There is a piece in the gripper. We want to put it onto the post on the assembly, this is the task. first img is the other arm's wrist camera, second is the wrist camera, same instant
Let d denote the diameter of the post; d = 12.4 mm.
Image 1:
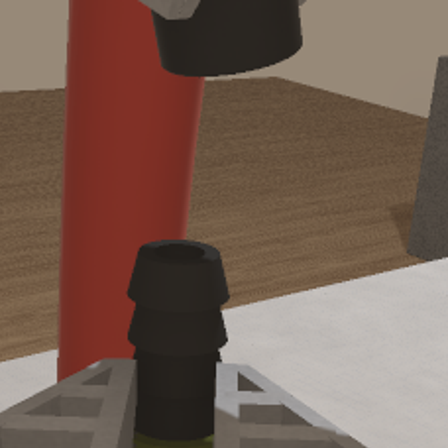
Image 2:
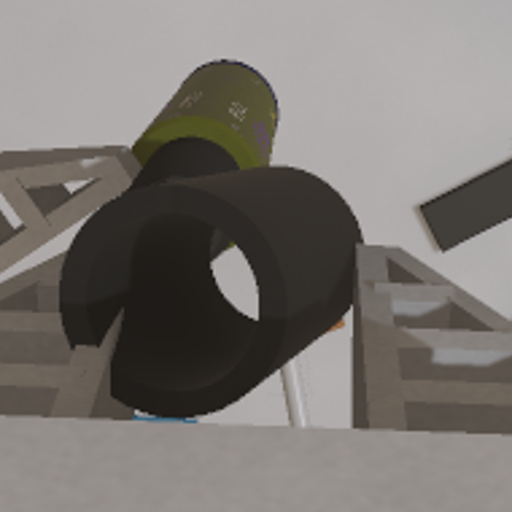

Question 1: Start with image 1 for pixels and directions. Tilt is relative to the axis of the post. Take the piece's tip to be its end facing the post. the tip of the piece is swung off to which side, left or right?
right
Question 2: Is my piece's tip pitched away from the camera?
Yes.
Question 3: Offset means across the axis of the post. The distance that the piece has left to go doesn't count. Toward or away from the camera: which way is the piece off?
Away from the camera
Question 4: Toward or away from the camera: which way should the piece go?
Toward the camera
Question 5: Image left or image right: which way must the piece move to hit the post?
Image left
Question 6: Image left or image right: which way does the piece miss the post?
Image right
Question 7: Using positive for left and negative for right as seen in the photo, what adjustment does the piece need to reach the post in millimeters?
+5 mm
